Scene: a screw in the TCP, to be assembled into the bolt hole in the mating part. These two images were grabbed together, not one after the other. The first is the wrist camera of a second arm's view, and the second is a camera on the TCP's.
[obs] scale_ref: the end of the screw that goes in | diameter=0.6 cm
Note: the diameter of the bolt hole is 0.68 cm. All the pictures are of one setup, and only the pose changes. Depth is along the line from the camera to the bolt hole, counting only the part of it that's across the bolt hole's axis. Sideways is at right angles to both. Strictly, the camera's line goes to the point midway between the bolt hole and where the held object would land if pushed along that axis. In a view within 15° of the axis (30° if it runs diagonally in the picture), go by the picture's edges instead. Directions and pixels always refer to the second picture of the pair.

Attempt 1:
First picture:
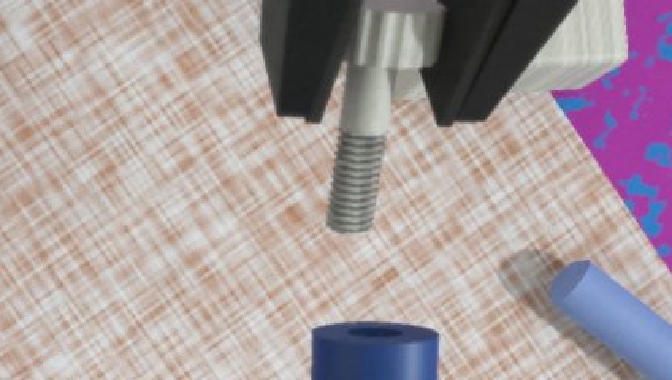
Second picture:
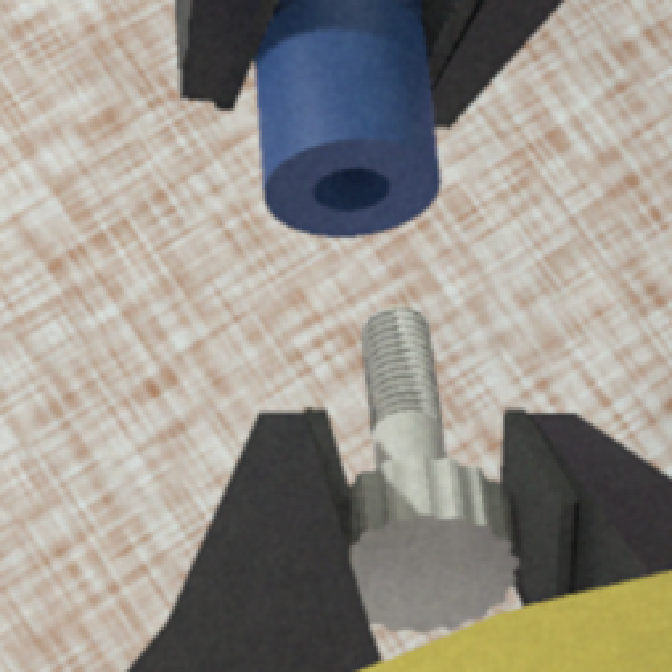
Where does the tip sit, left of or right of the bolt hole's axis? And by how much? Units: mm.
2.6 mm right
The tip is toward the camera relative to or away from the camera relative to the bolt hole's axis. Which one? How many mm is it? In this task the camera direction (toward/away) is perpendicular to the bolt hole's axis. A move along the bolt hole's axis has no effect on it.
2.9 mm away
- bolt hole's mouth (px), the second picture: x=351, y=190
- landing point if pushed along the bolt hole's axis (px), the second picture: x=382, y=204
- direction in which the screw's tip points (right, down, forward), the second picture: [0.01, -0.70, 0.71]

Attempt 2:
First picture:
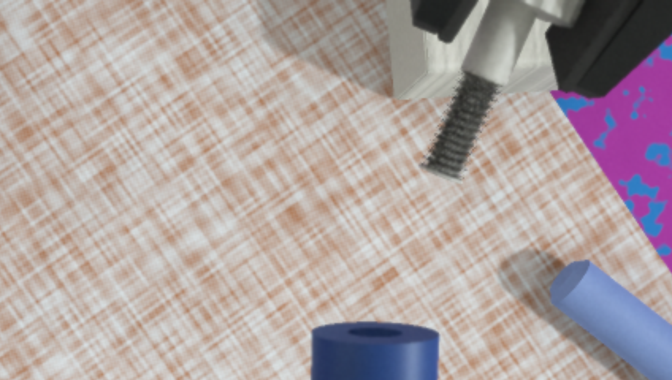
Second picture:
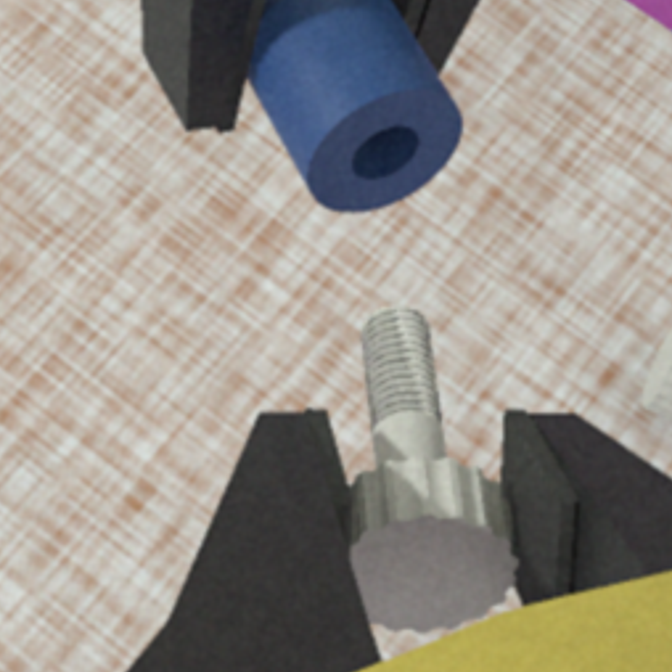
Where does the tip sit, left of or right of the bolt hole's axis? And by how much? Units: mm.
7.0 mm left
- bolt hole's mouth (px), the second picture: x=385, y=153
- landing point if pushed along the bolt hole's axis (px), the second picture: x=308, y=175
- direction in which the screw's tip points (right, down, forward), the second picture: [0.01, -0.70, 0.71]

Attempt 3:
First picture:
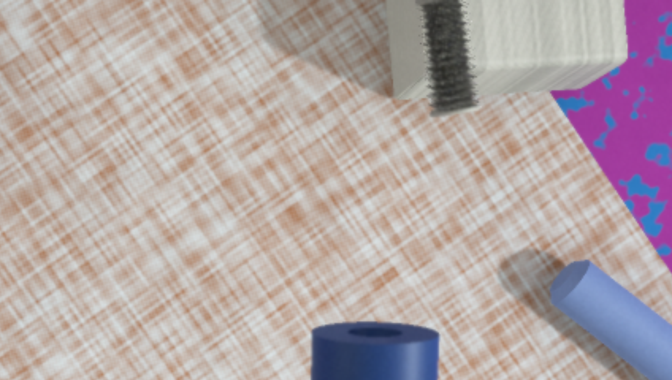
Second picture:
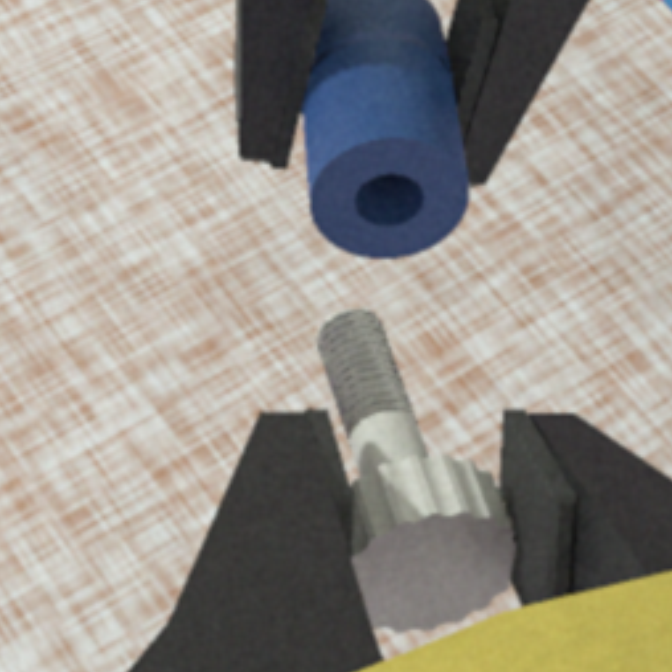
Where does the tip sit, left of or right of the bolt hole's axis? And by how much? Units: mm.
5.0 mm left
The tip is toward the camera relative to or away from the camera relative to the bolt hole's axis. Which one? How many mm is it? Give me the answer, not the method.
8.8 mm toward
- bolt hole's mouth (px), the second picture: x=389, y=200
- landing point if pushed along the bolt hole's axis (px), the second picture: x=330, y=137
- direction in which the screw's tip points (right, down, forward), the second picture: [-0.15, -0.69, 0.71]

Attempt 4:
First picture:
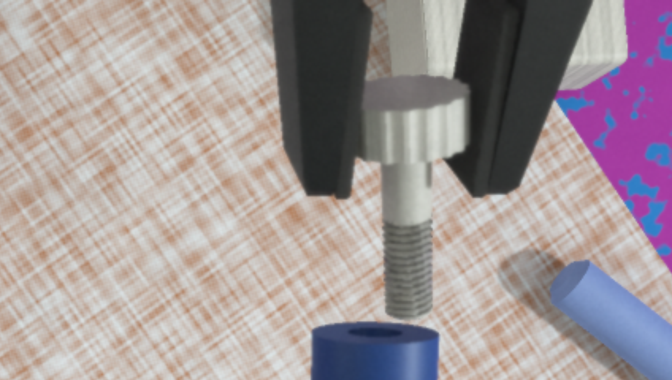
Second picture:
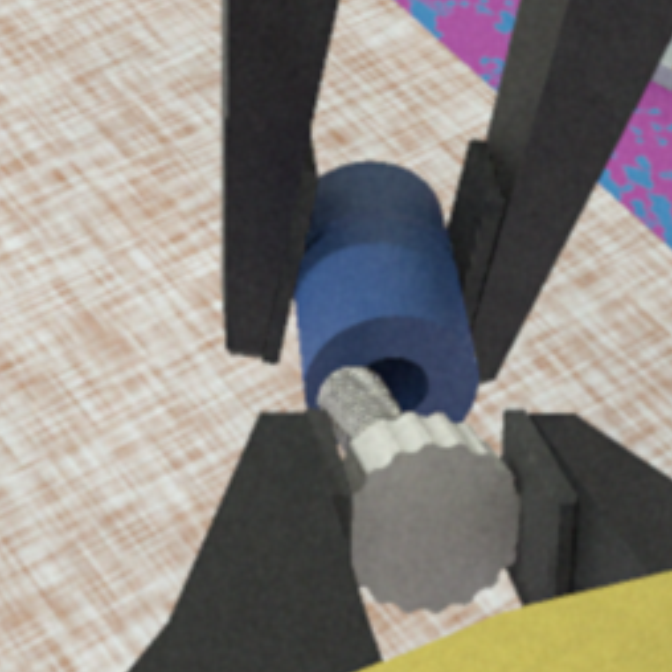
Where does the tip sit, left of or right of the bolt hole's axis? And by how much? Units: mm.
3.6 mm left
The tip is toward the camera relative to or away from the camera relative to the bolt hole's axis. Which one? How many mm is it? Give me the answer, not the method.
1.7 mm toward
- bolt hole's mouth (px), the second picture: x=391, y=387
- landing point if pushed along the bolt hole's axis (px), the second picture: x=348, y=378
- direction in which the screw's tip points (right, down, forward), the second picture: [-0.12, -0.34, 0.93]
